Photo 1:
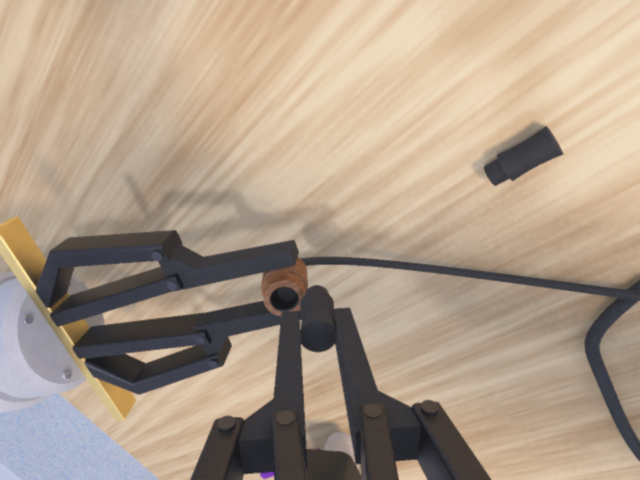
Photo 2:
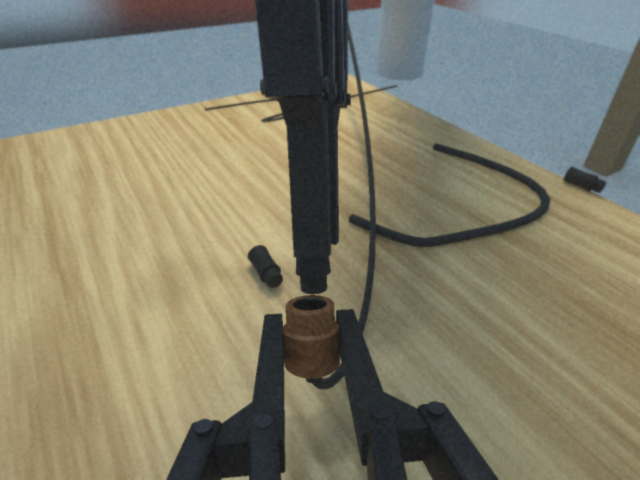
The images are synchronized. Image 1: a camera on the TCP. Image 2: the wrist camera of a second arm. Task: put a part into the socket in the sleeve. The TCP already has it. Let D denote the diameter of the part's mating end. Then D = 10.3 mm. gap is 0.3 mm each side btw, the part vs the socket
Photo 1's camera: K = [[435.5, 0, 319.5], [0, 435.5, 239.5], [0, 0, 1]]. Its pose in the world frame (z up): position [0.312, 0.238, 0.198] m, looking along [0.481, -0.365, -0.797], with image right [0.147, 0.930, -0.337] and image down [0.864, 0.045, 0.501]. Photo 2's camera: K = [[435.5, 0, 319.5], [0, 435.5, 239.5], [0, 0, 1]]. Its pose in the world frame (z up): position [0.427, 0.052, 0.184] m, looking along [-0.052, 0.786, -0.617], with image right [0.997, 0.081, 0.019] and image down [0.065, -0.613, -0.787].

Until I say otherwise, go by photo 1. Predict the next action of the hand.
Shift the part 13.5 mm to the left and 1.6 mm further from the camera. Then push it straight in.
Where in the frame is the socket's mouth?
(284, 299)
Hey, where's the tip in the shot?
(316, 295)
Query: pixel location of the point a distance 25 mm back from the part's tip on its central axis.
(317, 331)
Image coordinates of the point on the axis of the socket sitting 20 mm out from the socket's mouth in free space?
(283, 327)
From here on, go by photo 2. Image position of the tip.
(313, 289)
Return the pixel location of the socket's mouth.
(309, 303)
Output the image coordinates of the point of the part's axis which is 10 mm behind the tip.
(312, 264)
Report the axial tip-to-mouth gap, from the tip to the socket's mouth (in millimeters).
0.3 mm
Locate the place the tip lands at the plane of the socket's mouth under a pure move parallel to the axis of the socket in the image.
(314, 290)
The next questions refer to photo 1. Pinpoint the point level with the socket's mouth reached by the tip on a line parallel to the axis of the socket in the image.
(316, 294)
